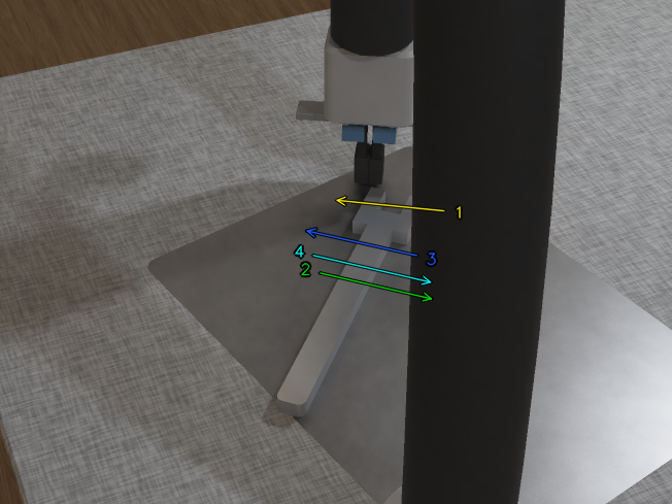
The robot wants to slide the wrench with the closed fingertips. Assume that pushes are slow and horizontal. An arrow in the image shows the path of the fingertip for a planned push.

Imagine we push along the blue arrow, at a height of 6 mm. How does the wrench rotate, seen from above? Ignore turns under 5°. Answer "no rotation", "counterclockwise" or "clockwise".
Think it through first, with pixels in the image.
The push goes from [417, 255] to [307, 230].
In the image, it goes mostly left.
The center of mass is at [353, 283].
The push's line passes above the center of mass.
Pushing left, above the center of mass, turns it counterclockwise.
Answer: counterclockwise
